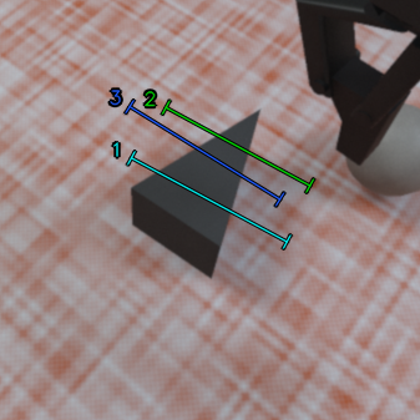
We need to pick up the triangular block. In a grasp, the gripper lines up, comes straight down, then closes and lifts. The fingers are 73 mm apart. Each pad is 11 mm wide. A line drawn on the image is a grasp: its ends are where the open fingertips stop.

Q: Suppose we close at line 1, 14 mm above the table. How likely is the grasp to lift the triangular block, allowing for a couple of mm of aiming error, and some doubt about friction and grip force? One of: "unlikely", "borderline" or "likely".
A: likely
